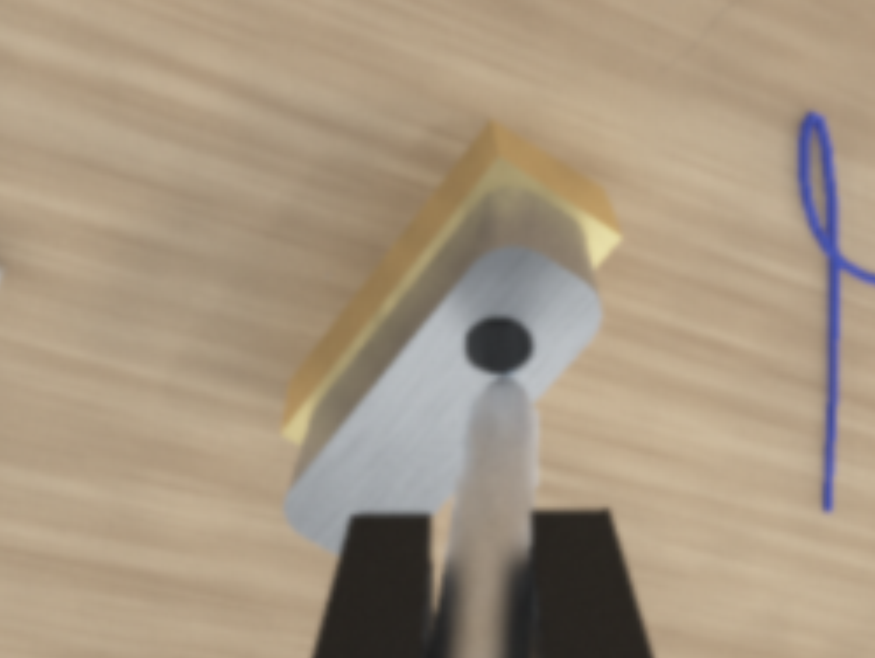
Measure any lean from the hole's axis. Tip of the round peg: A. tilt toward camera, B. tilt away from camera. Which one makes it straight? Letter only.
A
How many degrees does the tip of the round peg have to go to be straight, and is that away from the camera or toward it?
2°, toward the camera
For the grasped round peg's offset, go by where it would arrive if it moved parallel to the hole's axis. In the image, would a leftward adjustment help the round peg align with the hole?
Yes
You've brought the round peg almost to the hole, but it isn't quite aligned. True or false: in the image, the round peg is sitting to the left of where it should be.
False
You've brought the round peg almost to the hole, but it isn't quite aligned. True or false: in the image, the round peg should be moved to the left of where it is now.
True
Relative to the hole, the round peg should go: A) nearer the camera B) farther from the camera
A
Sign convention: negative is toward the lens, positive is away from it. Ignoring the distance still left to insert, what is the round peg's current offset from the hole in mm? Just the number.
4.7
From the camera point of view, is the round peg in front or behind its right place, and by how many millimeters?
Behind, 4.7 mm
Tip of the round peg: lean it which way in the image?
Left
